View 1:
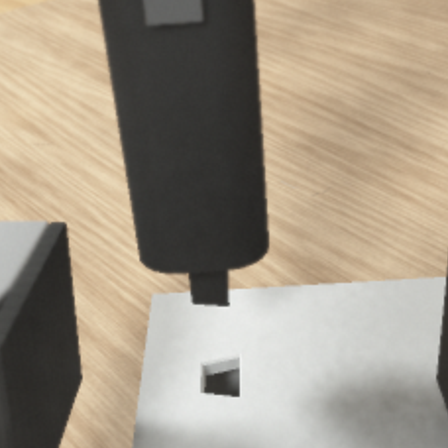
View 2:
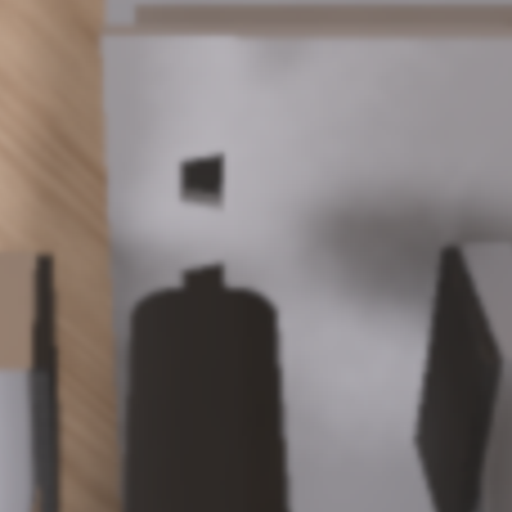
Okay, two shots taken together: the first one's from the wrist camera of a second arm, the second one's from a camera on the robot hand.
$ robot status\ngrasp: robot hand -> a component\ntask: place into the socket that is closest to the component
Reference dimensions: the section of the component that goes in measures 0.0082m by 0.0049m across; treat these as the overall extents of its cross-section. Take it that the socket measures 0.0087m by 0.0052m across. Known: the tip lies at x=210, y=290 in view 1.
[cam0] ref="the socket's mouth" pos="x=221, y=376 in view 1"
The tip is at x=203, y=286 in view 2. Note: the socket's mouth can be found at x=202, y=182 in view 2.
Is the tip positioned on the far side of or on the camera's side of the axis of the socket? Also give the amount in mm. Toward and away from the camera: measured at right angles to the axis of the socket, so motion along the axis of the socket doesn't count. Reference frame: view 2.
1.6 mm to the far side
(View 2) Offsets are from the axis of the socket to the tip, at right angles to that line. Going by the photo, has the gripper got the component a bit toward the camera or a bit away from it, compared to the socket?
A bit away from the camera, 1.6 mm.
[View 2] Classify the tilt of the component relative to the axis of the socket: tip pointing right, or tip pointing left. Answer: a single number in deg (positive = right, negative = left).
0
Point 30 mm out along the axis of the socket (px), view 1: x=201, y=197
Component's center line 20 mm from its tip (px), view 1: x=196, y=156
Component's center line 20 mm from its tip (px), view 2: x=205, y=420
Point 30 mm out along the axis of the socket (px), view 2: x=205, y=363
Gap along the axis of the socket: 16.6 mm
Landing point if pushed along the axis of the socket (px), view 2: x=202, y=191
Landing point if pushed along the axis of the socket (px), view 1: x=221, y=383
